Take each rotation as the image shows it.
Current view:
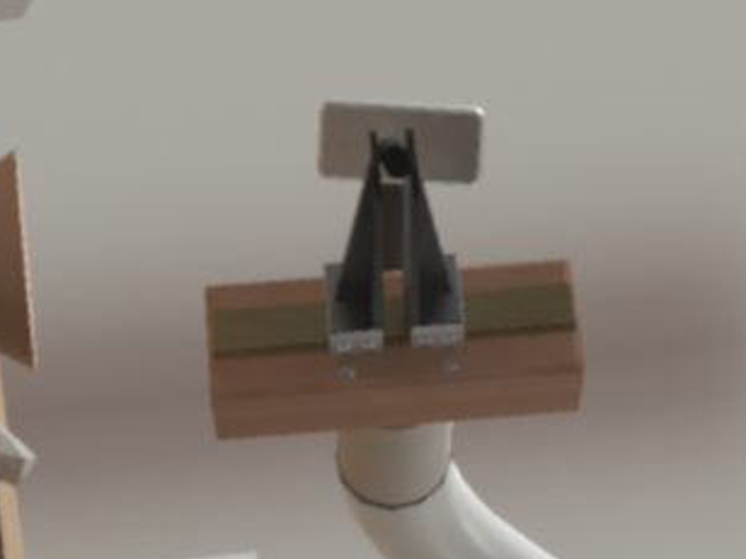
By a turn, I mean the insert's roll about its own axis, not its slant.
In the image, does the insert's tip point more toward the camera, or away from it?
Toward

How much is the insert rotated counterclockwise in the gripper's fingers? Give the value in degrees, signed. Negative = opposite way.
17

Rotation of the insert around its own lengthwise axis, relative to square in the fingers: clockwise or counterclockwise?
Counterclockwise
